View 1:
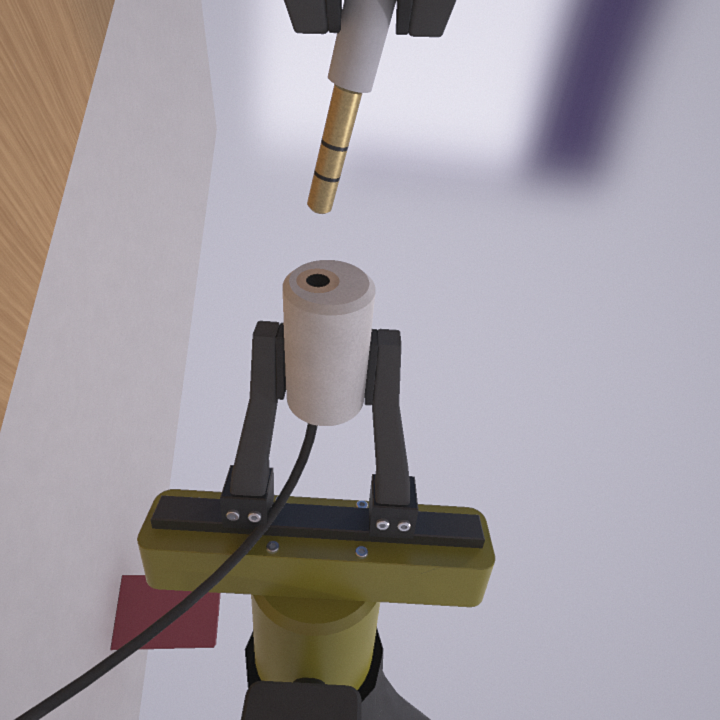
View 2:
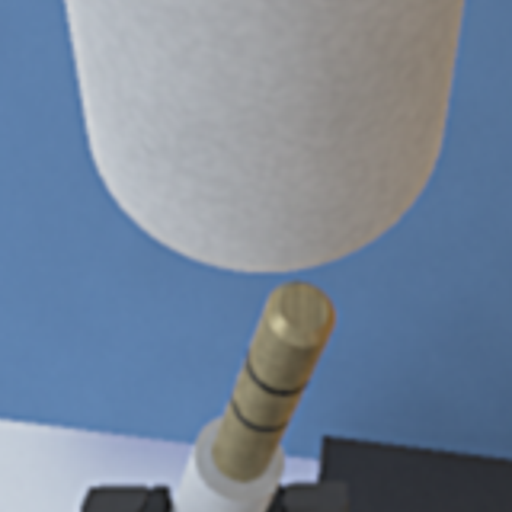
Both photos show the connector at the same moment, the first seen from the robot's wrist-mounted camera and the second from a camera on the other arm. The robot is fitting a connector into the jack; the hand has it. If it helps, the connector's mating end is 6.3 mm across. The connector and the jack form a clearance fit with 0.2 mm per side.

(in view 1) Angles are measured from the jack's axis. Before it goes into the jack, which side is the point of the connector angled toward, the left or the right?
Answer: It's angled toward the left.
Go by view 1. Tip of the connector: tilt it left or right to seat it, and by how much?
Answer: Right by 11.9°
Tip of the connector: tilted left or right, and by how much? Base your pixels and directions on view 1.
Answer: Left by 11.9°
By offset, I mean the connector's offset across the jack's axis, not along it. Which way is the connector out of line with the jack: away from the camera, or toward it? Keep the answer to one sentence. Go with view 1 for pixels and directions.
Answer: It is out of line toward the camera.
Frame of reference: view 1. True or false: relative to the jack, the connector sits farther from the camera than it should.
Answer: False
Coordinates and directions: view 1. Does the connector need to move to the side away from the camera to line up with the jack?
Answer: Yes
